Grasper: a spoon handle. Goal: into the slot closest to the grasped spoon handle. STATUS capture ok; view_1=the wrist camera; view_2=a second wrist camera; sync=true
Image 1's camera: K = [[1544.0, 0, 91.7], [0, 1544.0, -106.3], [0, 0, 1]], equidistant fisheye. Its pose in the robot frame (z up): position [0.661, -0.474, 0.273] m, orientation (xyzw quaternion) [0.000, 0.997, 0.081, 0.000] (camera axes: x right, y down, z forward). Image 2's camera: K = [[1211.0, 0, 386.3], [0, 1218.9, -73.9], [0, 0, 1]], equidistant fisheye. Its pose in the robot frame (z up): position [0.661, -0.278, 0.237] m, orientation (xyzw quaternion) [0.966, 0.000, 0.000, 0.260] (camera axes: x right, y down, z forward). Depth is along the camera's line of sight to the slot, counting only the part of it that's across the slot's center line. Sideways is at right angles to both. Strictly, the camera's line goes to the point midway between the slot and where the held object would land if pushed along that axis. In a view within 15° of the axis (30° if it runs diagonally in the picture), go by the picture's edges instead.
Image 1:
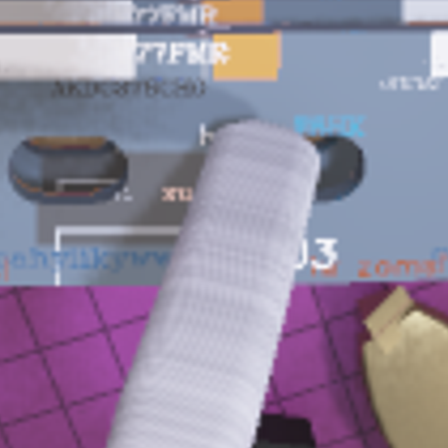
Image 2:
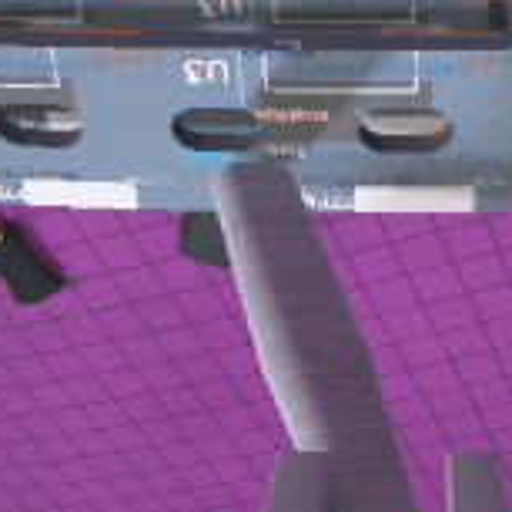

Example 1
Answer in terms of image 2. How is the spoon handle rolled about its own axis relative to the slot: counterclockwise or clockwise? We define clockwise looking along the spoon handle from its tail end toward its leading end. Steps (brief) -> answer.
Across its leading end, its midline runs from (225, 173) to (274, 174)
Matched to the slot, that would run from (225, 177) to (274, 171)
So it's rolled about 10° clockwise
=> Clockwise
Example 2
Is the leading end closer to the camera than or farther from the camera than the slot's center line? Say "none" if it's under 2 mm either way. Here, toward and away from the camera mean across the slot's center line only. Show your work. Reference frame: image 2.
Image 2: leading end at (250, 174), slot at (217, 130)
Image 1: leading end at (270, 138), slot at (306, 168)
Let g be the gap along the axis, d the offset away from image 2's camera, and s the offset to the right in image 2
s ≈ 6.4 mm
In image 2 it looks 6.3 mm out along the axis: 0.65 g + 0.76 d - 0.02 s = 6.3
In image 1 it looks -5.3 mm out along the axis: 0.36 g - 0.78 d - 0.51 s = -5.3
Solving: g = 4.4 mm, d = 4.7 mm
=> Farther
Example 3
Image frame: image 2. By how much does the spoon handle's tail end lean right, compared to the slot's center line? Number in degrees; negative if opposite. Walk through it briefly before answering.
Leading end at (250, 174)
50 mm back along its center line: (309, 342)
If it were straight, that would be at (219, 416)
The difference has a component of 75.5 px right
At about 7.55 px/mm, that's 75.5 / 7.55 = 10.0 mm
Its tail end leans asin(10.0 / 50) = 12° that way, so its leading end points left
=> 12
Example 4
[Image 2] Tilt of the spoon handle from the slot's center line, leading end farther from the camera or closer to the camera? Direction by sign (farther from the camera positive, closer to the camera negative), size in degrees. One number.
17
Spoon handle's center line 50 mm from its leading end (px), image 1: (192, 400)
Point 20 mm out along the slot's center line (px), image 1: (328, 224)
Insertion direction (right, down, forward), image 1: [0.00, -0.16, 0.99]
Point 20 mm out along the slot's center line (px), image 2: (203, 213)
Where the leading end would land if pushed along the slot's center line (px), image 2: (252, 156)
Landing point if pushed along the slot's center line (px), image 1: (266, 127)
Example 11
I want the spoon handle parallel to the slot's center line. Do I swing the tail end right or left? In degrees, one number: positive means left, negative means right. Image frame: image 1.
-19
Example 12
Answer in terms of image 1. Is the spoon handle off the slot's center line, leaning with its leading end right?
Yes
